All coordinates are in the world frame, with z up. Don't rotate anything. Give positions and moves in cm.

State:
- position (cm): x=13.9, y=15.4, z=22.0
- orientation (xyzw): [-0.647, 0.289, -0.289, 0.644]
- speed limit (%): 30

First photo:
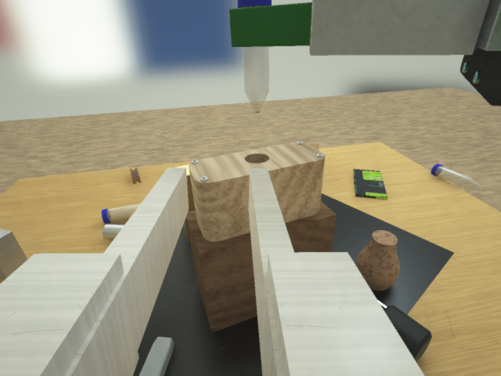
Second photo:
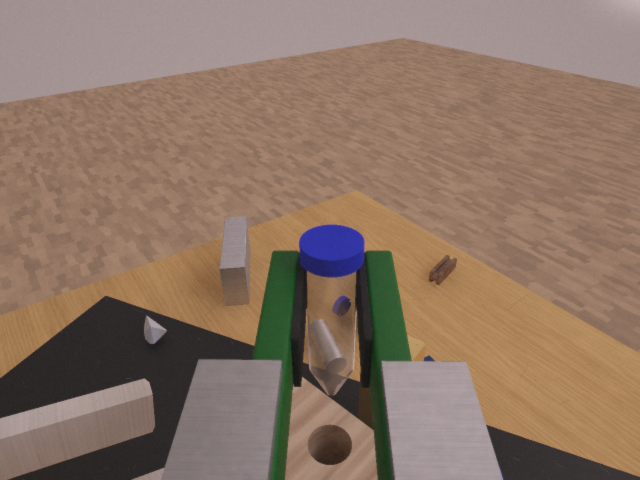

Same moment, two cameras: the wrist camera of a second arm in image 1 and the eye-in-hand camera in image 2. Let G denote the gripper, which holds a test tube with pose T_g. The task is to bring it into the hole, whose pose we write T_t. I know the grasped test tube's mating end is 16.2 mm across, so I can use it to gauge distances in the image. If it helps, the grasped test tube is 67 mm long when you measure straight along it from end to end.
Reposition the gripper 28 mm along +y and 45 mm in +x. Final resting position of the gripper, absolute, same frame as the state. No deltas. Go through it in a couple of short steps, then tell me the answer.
Now at x=13.9, y=15.4, z=22.0
Move by x=4.5, y=2.8, z=0.0
x: 13.9 + 4.5 = 18.4
y: 15.4 + 2.8 = 18.2
z: 22.0 + 0.0 = 22.0
Answer: x=18.4, y=18.2, z=22.0
